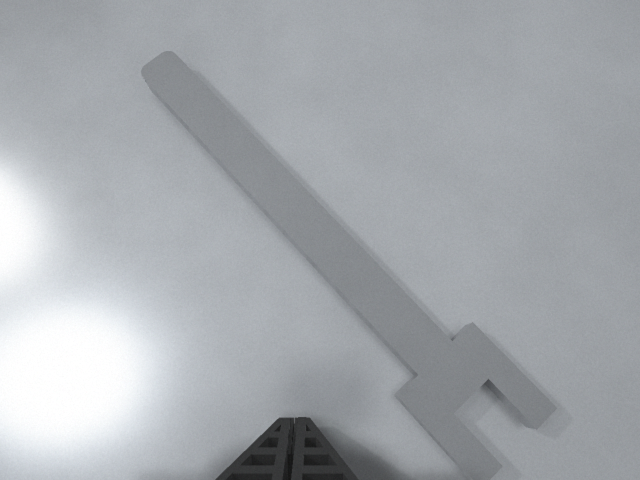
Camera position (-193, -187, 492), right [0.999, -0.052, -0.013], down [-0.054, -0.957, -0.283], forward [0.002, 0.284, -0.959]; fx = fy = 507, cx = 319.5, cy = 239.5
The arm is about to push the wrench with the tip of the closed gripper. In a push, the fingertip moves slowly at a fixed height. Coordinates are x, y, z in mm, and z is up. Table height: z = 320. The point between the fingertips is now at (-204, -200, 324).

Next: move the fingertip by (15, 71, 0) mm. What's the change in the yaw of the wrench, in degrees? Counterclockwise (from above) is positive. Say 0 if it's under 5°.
0

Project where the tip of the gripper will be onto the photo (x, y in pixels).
(329, 216)

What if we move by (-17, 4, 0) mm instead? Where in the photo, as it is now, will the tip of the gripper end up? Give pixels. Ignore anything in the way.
(241, 425)

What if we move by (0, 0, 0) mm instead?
(295, 435)

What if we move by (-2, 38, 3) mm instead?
(282, 312)
